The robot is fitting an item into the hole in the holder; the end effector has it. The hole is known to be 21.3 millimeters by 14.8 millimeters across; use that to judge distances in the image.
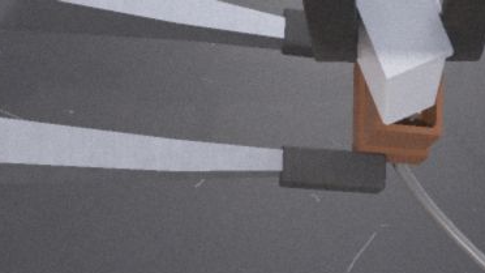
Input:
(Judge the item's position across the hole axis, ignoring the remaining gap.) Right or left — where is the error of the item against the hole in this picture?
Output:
Left

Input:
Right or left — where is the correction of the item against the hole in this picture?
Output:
Right

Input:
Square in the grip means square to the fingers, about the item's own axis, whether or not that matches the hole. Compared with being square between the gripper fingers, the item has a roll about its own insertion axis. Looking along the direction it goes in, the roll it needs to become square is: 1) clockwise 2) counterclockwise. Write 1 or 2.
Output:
1

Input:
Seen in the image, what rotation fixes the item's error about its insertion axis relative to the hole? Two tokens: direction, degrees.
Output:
clockwise 23

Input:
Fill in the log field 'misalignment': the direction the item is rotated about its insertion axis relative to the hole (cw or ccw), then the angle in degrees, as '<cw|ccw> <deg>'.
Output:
ccw 23

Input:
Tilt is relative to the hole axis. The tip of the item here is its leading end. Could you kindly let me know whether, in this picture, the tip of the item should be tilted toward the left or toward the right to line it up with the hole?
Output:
The tip should be tilted toward the left.

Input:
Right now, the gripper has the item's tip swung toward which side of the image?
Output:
Right
